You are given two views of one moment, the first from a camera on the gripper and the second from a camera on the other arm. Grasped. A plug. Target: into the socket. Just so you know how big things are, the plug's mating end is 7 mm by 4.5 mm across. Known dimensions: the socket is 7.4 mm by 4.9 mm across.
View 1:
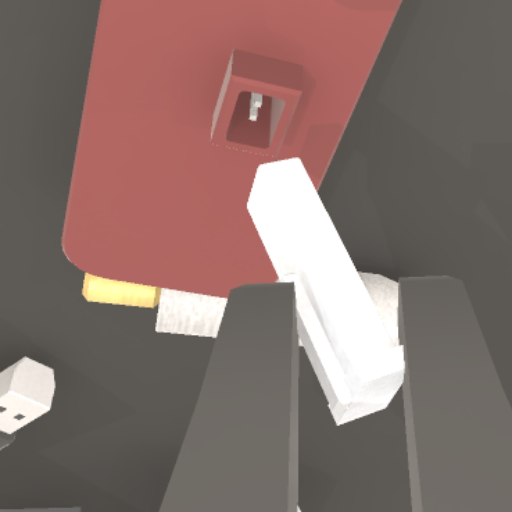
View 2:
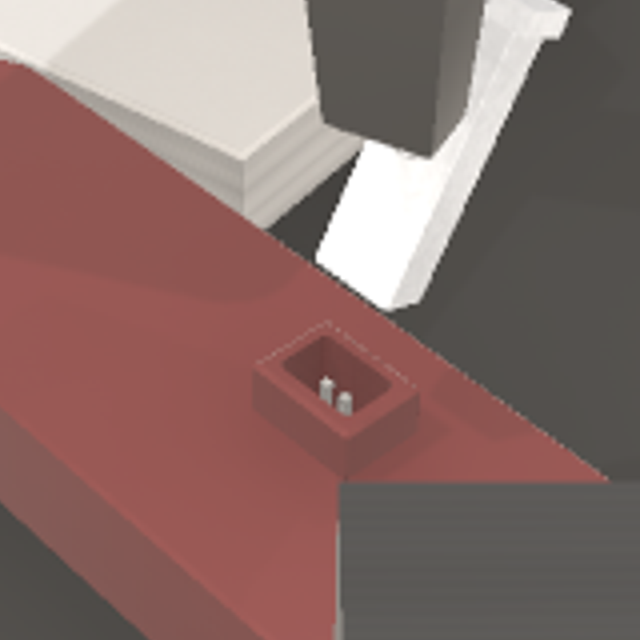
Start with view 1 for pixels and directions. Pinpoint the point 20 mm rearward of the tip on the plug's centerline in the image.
(355, 355)
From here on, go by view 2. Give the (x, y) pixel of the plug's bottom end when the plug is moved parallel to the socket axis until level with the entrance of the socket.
(361, 363)
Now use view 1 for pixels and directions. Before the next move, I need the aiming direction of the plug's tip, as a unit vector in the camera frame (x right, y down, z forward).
[-0.43, -0.75, 0.51]
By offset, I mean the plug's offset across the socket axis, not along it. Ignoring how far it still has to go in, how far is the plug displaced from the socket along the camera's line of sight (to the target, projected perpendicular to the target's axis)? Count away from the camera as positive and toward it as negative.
+0.8 mm
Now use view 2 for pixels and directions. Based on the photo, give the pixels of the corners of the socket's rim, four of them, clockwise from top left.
(277, 364), (325, 333), (396, 385), (347, 417)
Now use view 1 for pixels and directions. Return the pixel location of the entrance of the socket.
(254, 120)
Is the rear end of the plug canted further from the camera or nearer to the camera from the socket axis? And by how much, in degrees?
Further, 9°
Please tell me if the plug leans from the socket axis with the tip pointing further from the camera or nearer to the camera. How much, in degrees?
Nearer, 9°
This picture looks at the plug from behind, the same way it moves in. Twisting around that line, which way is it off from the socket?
Counterclockwise.
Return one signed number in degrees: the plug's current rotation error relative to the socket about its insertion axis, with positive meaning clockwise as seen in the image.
-5
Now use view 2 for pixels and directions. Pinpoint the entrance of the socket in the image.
(336, 374)
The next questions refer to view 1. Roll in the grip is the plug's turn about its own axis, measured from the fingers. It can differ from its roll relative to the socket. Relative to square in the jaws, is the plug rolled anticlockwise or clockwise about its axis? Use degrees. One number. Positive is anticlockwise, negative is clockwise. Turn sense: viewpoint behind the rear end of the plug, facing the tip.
-17
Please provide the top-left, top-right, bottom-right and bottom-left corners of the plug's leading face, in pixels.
(257, 163), (299, 154), (285, 197), (244, 206)
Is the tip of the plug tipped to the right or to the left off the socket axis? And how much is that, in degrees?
Left, 24°
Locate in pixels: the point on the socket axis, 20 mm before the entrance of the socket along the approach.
(244, 271)
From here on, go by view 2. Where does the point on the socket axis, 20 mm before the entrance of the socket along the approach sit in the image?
(346, 157)
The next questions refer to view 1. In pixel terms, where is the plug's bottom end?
(271, 181)
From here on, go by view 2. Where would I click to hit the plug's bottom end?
(366, 282)
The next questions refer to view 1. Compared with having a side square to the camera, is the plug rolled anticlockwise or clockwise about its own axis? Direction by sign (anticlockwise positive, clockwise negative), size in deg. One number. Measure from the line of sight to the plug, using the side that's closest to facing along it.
-26
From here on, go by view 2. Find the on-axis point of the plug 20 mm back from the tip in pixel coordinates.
(479, 33)
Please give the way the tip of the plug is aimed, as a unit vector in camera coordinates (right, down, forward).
[-0.36, 0.79, 0.49]
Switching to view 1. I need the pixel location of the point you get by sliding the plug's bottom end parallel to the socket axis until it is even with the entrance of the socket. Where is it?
(274, 127)
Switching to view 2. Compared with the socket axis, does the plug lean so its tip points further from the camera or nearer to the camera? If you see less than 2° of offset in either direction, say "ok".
Nearer
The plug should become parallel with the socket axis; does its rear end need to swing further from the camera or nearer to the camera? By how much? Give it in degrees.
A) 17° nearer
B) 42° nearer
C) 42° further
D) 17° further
A
